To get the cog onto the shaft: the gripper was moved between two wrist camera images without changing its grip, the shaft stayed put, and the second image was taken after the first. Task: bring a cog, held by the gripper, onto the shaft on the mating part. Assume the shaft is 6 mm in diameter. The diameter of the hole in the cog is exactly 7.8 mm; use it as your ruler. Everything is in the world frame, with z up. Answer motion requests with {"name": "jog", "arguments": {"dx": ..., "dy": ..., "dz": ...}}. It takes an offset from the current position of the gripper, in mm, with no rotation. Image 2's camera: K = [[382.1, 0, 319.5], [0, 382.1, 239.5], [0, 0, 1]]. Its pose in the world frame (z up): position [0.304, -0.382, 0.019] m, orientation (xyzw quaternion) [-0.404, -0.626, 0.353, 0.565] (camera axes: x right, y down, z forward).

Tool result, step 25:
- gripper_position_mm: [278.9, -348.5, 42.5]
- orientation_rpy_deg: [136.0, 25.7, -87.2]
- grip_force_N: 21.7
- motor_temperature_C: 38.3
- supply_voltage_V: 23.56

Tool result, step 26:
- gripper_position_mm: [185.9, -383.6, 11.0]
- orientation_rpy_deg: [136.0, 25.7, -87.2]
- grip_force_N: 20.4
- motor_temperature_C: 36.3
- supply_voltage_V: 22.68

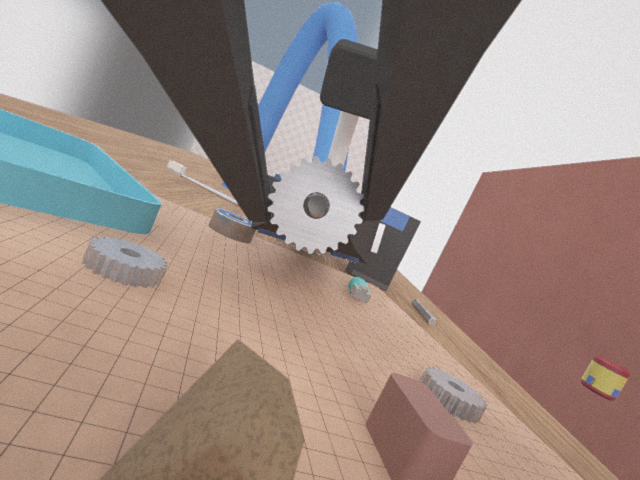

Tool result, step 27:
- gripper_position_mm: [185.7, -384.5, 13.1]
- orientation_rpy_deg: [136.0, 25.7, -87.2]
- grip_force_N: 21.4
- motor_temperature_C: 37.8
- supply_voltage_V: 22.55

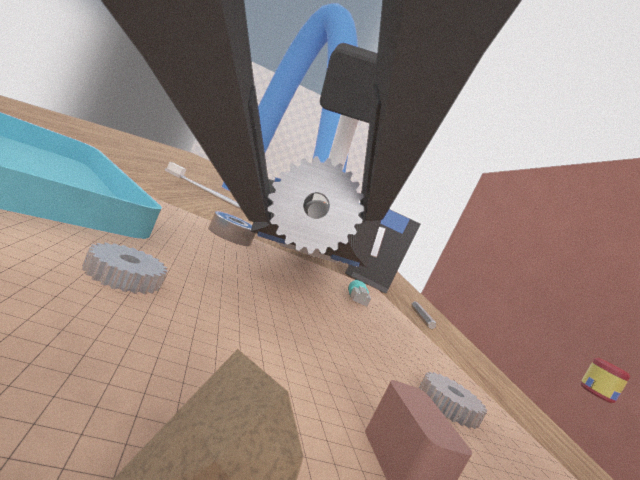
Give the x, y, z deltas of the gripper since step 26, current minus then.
[-0.2, -0.9, 2.1]

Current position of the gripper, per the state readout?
[185.7, -384.5, 13.1]

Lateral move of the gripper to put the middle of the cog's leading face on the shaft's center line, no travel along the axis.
{"name": "jog", "arguments": {"dx": 0.1, "dy": 1.2, "dz": -1.4}}
